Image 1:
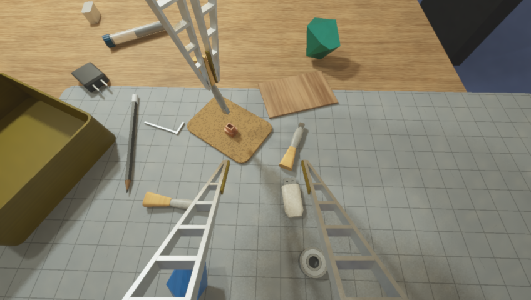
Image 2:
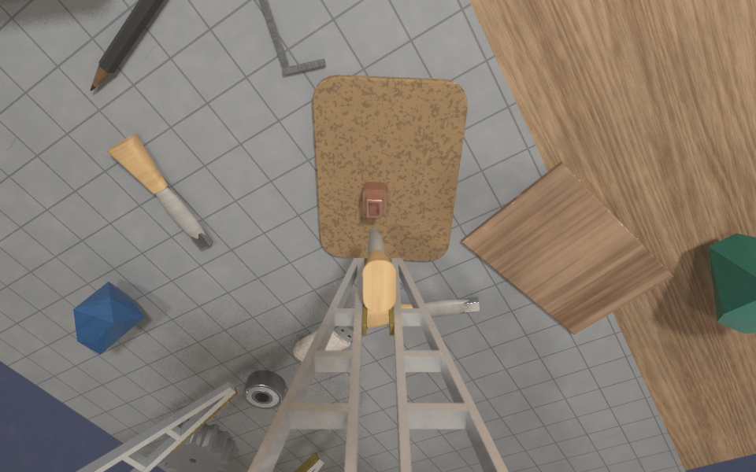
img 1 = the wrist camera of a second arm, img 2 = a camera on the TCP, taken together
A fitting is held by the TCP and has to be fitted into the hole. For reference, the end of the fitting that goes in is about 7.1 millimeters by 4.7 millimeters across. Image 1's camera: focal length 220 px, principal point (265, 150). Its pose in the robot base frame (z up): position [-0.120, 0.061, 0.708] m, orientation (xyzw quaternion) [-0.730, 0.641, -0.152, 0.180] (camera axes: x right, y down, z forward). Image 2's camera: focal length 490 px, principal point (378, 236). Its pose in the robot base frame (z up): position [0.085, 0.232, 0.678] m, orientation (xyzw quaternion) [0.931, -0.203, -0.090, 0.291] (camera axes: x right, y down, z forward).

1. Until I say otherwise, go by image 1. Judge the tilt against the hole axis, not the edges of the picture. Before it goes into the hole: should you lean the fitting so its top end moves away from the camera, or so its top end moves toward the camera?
toward
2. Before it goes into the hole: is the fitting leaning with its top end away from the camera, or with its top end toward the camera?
away
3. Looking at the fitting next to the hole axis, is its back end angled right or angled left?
left
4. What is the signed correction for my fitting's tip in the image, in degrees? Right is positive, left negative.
-11°
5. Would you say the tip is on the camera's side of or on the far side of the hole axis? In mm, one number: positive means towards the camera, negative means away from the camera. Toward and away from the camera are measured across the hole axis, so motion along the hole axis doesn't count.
-2
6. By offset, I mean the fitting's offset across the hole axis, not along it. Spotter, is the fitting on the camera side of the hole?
No
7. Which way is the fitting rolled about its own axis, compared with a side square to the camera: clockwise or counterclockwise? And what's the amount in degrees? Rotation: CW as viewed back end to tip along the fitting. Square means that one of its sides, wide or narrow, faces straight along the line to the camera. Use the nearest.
Hard to tell from this view: probably between 27° counterclockwise and 75° counterclockwise. A closer look or another angle would help.
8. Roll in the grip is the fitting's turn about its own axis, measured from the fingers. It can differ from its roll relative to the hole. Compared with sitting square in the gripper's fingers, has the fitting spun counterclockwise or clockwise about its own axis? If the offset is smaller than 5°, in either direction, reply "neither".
neither
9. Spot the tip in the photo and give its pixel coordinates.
(227, 112)
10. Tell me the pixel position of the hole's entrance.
(230, 126)
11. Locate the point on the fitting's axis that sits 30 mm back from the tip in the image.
(215, 90)
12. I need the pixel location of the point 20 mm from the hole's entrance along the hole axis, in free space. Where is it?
(227, 116)
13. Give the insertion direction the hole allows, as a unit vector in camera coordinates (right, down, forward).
[0.01, 0.46, 0.89]
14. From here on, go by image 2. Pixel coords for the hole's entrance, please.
(373, 209)
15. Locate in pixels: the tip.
(374, 236)
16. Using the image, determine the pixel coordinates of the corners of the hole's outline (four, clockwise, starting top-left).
(368, 202), (379, 202), (379, 216), (368, 215)
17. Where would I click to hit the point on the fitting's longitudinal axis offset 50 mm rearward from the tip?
(377, 270)
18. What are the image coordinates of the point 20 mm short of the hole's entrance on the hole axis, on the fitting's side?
(371, 233)
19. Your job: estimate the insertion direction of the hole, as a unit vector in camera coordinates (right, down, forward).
[0.05, -0.58, 0.81]
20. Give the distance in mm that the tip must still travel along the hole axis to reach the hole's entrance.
24 mm
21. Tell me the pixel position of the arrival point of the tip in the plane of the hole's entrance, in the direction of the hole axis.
(377, 207)
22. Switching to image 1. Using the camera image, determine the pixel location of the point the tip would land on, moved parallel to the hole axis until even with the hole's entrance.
(230, 124)
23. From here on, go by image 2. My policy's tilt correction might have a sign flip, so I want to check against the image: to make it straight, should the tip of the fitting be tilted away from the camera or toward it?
The tip should be tilted toward the camera.
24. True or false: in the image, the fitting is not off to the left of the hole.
True
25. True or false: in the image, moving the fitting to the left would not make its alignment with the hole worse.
True
